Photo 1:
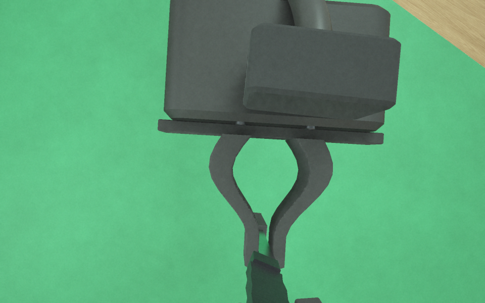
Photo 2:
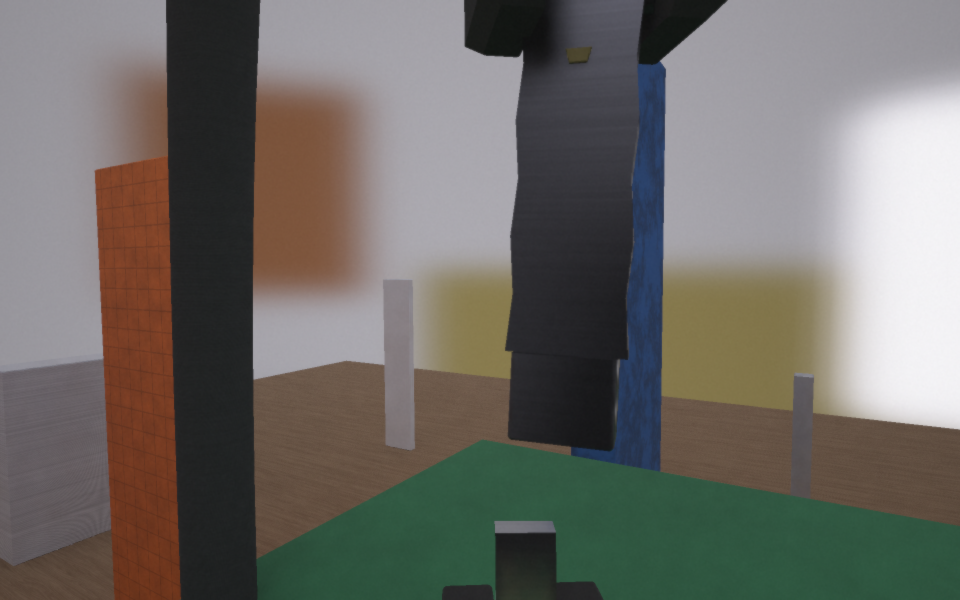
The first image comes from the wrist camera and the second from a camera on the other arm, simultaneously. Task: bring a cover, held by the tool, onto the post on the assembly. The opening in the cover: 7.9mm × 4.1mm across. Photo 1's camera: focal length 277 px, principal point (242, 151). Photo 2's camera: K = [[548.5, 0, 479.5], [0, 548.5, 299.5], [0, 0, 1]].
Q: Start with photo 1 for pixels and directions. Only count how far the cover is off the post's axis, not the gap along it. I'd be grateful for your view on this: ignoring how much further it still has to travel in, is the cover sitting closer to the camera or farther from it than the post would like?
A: closer
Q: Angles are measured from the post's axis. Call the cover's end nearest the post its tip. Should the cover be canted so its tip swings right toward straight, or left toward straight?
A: Left
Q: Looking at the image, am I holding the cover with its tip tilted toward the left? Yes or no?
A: No
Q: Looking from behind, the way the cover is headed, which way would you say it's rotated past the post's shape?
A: Clockwise.
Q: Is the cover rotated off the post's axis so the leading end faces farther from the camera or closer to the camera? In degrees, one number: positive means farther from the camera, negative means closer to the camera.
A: 1
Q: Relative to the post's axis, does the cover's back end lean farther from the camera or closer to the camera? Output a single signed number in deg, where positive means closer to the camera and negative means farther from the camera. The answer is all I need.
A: 1
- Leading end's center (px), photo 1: (262, 263)
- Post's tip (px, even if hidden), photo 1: (267, 263)
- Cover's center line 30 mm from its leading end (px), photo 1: (267, 298)
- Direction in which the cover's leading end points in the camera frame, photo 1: [0.02, 0.02, 1.00]
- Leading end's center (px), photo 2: (563, 437)
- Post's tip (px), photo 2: (524, 526)
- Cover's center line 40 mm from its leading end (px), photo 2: (579, 96)
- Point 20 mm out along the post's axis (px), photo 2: (523, 365)
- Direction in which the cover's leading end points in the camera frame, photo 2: [-0.05, 1.00, 0.00]
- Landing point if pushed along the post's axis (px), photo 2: (564, 540)
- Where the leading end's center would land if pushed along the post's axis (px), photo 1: (259, 254)
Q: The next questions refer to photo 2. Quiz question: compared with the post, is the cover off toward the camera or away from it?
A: Toward it
